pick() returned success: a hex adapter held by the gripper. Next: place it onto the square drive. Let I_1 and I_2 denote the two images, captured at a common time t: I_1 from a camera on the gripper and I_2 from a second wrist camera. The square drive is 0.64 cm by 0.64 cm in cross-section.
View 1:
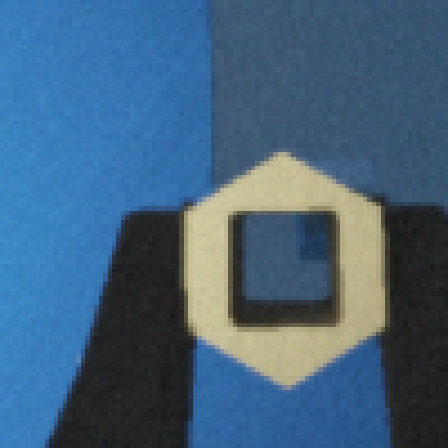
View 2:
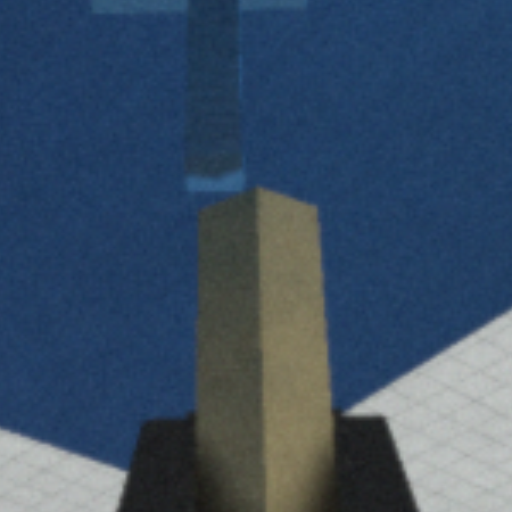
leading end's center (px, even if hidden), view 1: (286, 256)
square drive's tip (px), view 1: (337, 196)
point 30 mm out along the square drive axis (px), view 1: (349, 168)
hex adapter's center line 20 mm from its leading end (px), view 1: (285, 261)
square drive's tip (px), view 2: (214, 173)
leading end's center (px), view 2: (258, 228)
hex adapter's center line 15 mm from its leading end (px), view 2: (261, 354)
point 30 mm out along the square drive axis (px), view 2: (213, 420)
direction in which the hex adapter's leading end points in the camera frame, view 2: [-0.01, -0.69, 0.73]
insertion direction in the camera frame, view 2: [-0.01, -0.72, 0.69]
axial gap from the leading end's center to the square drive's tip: 11.7 mm
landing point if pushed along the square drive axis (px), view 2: (255, 140)
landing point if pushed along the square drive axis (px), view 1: (286, 260)

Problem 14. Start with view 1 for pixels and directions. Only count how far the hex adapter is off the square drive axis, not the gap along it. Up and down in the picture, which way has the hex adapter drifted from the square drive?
Down

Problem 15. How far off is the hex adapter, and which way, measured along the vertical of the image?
5.4 mm toward the bottom

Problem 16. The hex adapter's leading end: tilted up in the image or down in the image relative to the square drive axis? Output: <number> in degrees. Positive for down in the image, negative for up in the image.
-2.8

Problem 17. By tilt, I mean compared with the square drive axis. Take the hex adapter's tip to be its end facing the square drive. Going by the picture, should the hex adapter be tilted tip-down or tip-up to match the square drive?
tip-down

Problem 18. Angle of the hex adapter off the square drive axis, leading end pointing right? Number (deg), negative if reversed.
0.1

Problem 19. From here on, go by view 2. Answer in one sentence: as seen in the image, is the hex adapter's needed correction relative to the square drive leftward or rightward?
Its needed correction is leftward.

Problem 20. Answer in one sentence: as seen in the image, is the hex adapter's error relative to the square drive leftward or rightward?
Its error is rightward.
